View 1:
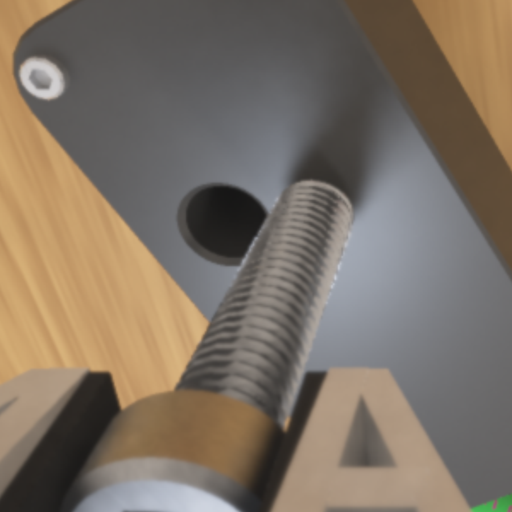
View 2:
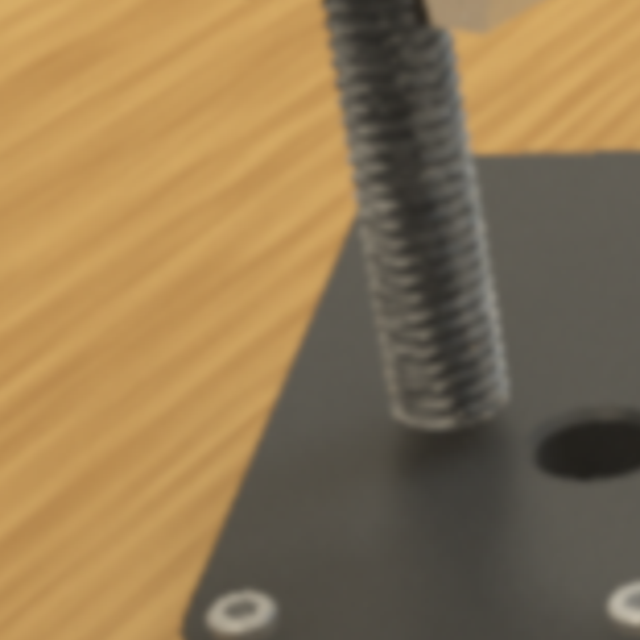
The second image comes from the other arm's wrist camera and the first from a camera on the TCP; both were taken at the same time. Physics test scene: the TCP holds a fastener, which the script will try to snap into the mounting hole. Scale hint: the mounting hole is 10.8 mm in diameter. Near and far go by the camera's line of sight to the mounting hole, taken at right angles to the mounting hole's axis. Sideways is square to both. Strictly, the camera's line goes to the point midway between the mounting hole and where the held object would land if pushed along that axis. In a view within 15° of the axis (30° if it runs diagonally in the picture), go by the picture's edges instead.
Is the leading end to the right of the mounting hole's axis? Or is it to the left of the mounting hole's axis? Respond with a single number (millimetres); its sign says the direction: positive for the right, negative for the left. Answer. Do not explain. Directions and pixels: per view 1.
8.9
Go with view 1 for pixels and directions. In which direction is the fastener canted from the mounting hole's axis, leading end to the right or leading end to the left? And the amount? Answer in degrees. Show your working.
Leading end at [315, 213]
30 mm back along its center line: [245, 372]
If it were straight, that would be at [239, 372]
The difference has a component of 5.3 px to the right
At about 11.2 px/mm, that's 5.3 / 11.2 = 0.5 mm
Its back end leans asin(0.5 / 30) = 1° that way, so its leading end points to the left
Final answer: 1° left
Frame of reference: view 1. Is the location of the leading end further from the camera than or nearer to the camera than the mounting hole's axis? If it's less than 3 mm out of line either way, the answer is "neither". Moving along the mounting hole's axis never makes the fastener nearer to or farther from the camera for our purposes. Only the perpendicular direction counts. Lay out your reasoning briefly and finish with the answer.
View 1: leading end at [315, 213], mounting hole at [225, 225]
View 2: leading end at [451, 404], mounting hole at [597, 442]
Let g be the gap along the axis, d the offset away from view 1's camera, and s the offset to the right in view 1
s ≈ 8.9 mm
In view 1 it looks -6.8 mm out along the axis: 0.58 g + 0.81 d - 0.06 s = -6.8
In view 2 it looks 4.5 mm out along the axis: 0.87 g + 0.17 d + 0.47 s = 4.5
Solving: g = 2.2 mm, d = -9.3 mm
Final answer: nearer
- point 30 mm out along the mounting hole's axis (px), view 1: [120, 381]
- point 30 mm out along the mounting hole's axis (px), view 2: [558, 105]
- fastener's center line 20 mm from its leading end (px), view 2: [415, 184]
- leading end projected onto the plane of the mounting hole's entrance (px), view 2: [454, 427]
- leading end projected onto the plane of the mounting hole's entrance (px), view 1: [319, 205]
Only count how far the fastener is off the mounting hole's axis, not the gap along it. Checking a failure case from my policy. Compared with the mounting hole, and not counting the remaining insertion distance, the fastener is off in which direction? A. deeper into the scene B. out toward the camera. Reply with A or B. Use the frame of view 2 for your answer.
A
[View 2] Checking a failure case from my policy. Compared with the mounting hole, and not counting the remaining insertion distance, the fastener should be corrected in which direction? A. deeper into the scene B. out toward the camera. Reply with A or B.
B
